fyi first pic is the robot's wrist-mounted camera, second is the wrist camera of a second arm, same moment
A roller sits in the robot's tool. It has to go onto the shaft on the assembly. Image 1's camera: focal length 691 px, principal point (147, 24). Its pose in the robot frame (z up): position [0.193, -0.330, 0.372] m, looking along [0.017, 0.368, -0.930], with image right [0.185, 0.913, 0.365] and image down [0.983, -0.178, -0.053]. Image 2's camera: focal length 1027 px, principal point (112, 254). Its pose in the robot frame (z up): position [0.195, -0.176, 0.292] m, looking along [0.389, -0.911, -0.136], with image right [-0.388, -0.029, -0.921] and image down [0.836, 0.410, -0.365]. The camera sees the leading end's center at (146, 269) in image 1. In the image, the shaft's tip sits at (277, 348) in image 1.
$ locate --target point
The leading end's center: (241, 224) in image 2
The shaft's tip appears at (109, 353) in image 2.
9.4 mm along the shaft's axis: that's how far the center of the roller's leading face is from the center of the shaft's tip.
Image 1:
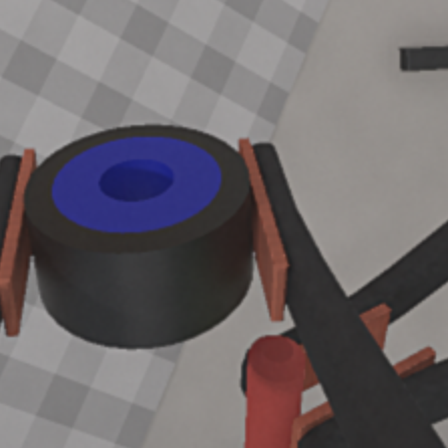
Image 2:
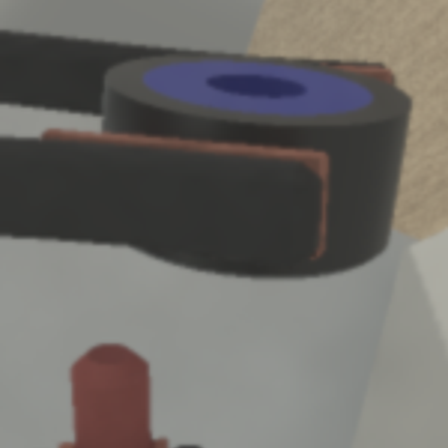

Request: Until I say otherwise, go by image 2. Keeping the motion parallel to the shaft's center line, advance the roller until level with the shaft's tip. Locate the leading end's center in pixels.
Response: (240, 292)
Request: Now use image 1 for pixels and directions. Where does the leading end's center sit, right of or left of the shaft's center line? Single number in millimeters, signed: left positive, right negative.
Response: 21.6
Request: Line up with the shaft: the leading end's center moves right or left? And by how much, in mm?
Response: right, 21.6 mm
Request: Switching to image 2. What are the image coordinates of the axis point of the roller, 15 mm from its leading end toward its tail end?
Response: (254, 106)
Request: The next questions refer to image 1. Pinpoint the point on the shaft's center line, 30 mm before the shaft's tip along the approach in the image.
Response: (286, 199)
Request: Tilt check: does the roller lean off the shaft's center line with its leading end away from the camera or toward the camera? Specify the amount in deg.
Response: toward, 4 degrees
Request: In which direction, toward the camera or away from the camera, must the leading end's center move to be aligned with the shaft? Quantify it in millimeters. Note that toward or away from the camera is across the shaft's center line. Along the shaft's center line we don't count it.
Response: toward, 6.6 mm
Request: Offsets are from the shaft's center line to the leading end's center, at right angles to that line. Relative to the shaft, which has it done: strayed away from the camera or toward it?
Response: away
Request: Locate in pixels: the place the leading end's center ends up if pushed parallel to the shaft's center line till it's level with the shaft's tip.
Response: (147, 310)
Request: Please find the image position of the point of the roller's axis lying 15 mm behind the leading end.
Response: (137, 192)
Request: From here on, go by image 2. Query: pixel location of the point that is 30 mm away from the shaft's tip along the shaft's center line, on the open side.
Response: (98, 97)
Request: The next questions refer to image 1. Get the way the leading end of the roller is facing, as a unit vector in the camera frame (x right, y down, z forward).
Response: [0.09, 0.94, 0.34]
